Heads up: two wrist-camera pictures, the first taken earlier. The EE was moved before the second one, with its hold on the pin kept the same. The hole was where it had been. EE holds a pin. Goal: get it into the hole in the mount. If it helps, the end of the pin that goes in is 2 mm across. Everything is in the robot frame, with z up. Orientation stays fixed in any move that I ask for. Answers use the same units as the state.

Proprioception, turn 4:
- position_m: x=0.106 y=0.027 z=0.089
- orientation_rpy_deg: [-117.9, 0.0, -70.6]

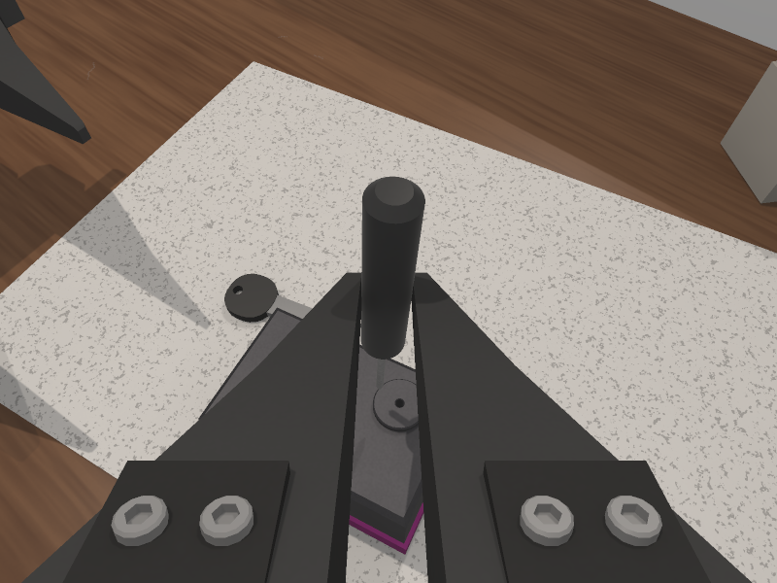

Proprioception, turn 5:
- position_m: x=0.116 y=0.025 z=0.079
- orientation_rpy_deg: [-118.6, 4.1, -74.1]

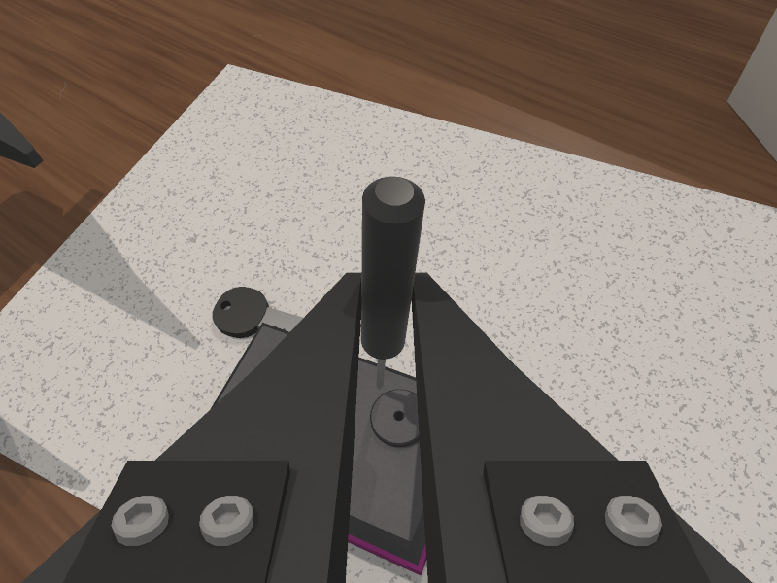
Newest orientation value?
[-118.6, 4.1, -74.1]
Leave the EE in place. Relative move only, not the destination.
x=0.000 y=0.000 z=0.000
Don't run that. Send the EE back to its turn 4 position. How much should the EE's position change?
x=-0.010 y=0.002 z=0.010
